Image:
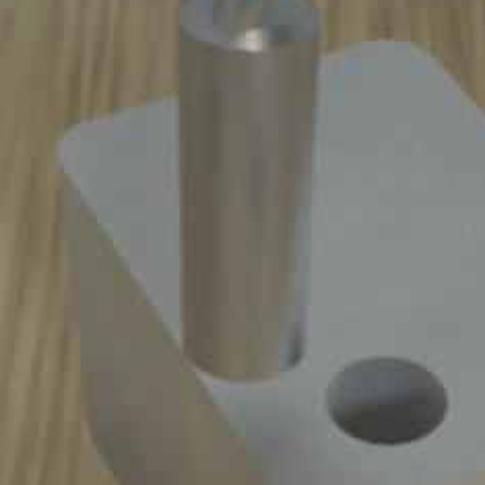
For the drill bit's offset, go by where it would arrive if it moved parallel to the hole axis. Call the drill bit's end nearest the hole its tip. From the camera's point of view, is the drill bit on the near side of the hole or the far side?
The near side.
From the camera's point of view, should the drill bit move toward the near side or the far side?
Toward the far side.
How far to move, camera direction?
0.7 mm away from the camera.
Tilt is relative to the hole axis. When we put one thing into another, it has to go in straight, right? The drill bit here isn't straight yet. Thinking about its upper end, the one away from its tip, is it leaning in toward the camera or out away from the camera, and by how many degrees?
Out away from the camera, 5 degrees.
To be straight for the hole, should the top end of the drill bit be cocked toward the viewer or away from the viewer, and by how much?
Toward the viewer, 5°
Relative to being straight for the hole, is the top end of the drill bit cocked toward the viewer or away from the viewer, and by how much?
Away from the viewer, 5°
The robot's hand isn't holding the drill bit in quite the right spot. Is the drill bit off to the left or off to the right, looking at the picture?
It's off to the left.
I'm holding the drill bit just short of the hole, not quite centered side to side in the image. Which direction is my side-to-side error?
Leftward.
